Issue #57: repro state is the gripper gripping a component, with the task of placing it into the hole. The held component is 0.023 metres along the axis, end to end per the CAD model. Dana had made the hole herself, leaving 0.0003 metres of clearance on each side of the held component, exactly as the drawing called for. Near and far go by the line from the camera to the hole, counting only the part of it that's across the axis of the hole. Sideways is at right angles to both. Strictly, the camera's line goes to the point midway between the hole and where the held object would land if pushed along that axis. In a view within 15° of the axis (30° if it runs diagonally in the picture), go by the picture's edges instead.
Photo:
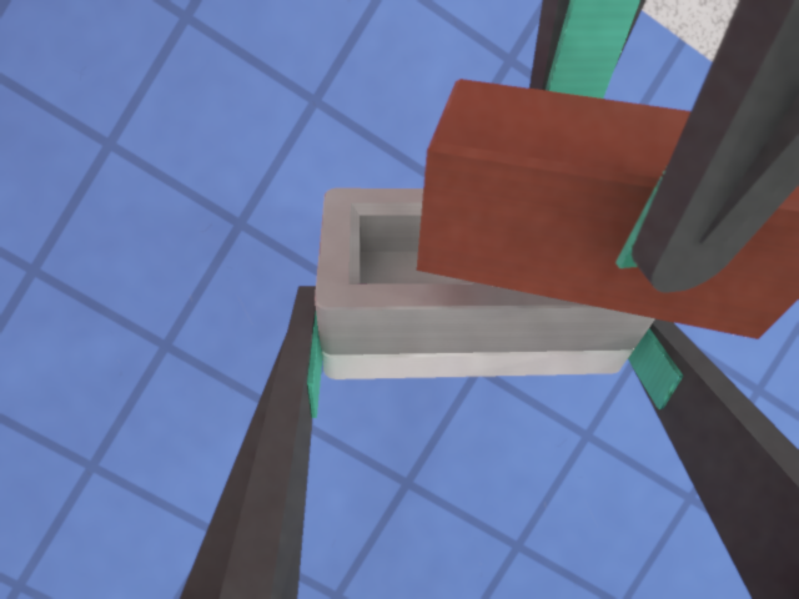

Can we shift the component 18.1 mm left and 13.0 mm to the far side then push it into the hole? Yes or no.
No. Twist the component 18 degrees counterclockwise, as seen from its back end. Then make that move, and slide it straight in.
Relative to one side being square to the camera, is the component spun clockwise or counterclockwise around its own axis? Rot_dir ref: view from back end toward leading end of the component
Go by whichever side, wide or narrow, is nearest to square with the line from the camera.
counterclockwise
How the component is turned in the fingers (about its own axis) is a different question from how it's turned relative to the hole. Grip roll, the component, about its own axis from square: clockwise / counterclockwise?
clockwise
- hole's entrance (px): (480, 239)
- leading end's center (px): (576, 260)
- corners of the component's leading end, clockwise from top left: (444, 201), (719, 250), (747, 337), (422, 271)
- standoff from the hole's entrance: 11.6 mm
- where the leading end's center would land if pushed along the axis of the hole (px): (556, 306)
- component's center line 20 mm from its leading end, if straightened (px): (624, 152)
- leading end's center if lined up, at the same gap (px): (490, 193)
